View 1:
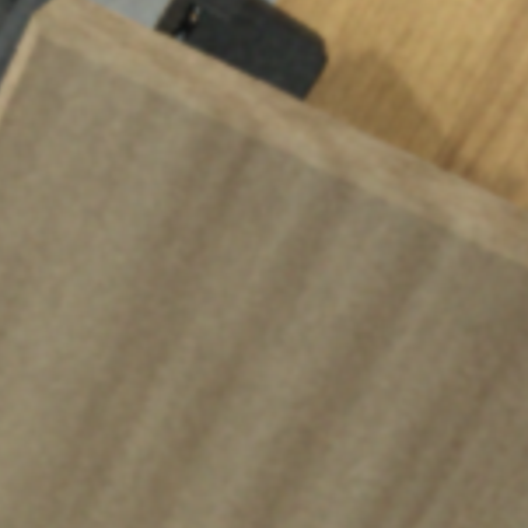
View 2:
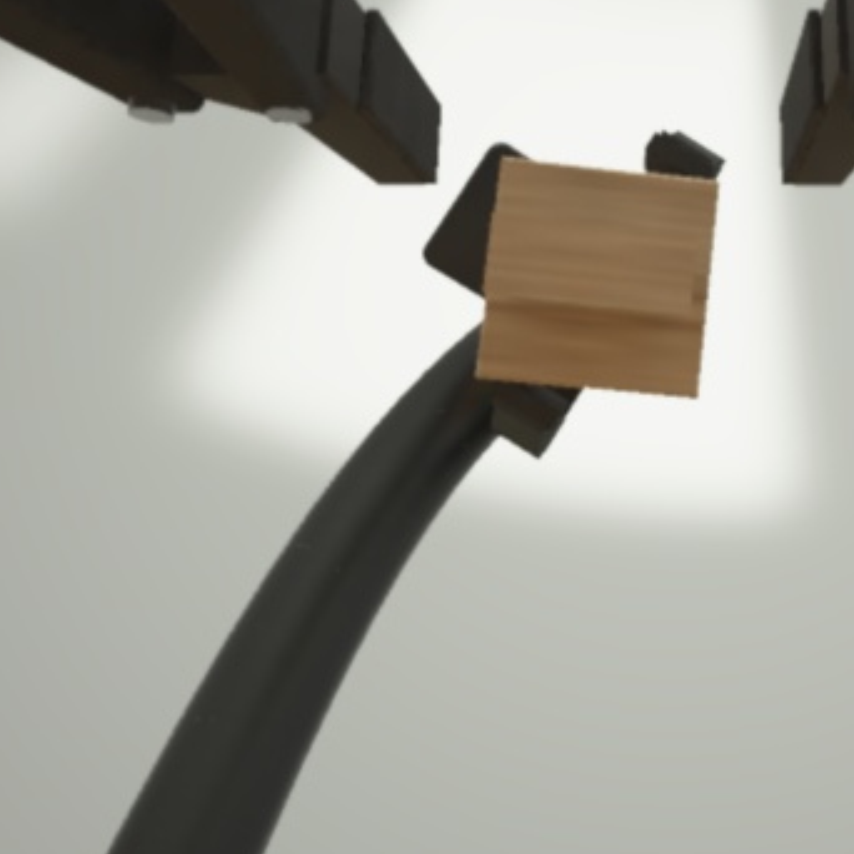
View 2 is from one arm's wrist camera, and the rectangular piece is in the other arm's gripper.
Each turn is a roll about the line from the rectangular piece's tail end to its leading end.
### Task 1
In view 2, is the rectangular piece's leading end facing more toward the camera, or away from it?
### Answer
Toward
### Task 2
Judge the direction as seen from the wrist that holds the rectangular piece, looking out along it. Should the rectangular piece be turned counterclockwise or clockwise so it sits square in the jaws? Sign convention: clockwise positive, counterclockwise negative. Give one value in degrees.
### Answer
-26
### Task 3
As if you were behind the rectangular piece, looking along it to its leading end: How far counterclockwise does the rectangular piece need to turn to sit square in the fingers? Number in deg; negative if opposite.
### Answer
+26
